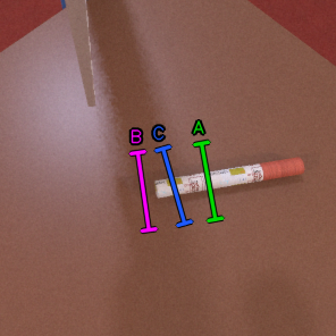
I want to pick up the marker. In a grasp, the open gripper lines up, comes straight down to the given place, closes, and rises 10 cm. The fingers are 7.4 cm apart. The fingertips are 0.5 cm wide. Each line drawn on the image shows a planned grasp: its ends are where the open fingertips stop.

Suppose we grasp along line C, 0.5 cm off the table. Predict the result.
It's held firmly, and lifts cleanly.
